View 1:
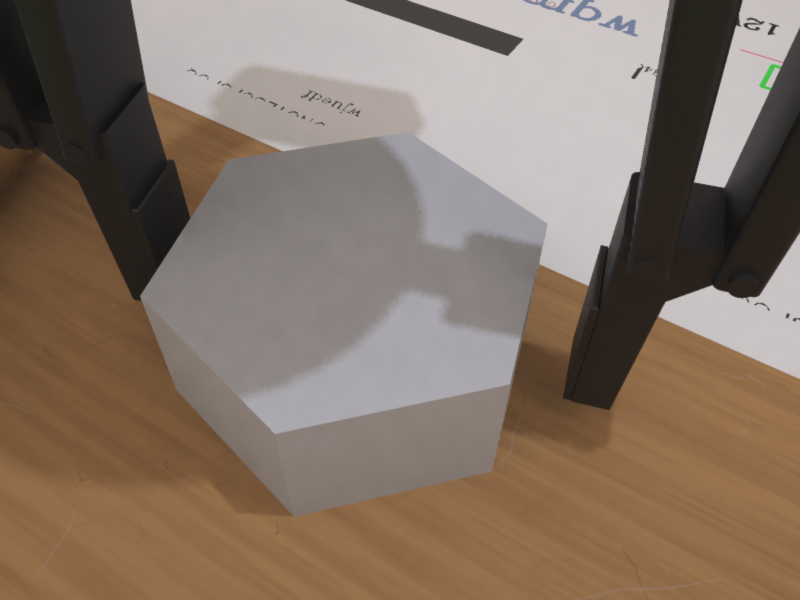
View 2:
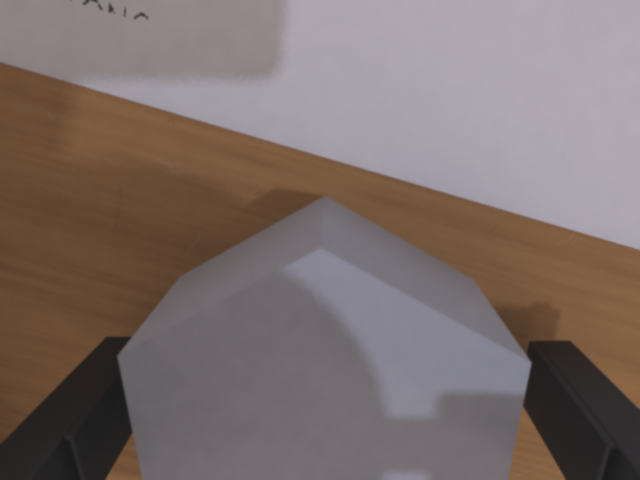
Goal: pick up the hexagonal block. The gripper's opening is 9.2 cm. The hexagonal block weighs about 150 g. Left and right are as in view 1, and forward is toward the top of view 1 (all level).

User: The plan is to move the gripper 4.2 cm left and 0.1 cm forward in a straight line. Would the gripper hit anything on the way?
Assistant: Yes.
